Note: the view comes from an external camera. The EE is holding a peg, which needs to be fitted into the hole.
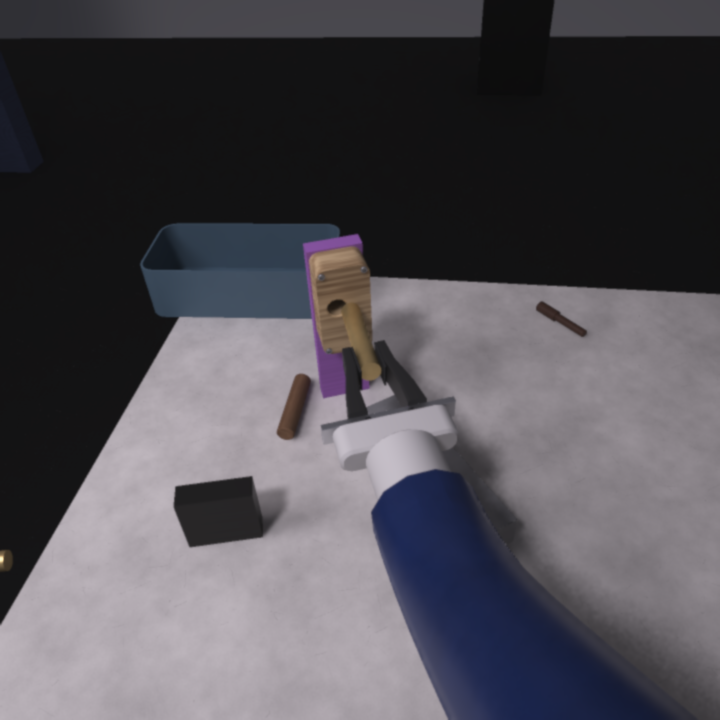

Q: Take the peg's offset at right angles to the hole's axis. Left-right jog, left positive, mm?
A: 10.8 mm

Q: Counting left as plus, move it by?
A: 10.8 mm

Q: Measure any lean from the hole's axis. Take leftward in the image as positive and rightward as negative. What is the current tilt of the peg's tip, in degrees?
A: -2°

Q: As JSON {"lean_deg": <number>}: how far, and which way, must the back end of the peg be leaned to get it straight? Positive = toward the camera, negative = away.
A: {"lean_deg": -7}

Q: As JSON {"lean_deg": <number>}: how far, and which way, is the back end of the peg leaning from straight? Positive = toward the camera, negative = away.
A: {"lean_deg": 7}

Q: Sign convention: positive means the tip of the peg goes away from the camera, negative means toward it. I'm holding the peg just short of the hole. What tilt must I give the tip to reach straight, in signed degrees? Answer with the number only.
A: -7

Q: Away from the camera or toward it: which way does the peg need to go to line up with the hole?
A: toward
